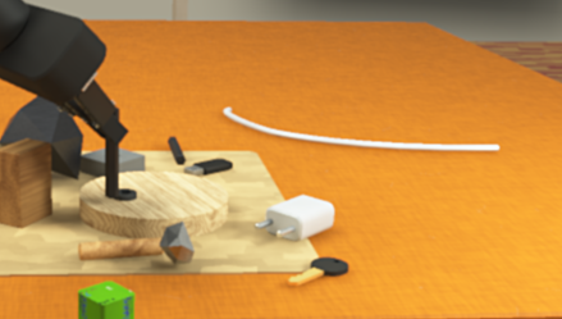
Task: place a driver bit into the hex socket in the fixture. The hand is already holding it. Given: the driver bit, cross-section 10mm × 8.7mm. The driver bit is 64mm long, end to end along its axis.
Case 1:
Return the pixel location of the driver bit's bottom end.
(112, 196)
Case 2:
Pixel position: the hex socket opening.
(124, 192)
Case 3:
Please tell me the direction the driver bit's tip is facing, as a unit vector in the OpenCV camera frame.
[-0.02, 0.93, 0.38]
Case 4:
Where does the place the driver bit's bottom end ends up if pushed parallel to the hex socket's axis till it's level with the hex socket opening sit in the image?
(112, 198)
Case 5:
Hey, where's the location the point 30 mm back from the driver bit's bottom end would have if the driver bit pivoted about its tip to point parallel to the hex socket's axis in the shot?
(112, 155)
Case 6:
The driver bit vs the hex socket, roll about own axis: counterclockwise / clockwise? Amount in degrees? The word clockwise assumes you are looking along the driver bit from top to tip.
Hard to tell from this view: probably between 7° clockwise and 35° counterclockwise. I'd look again from closer, or from another side.
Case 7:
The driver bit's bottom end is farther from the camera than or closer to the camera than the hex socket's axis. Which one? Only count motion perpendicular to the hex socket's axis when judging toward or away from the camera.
Closer
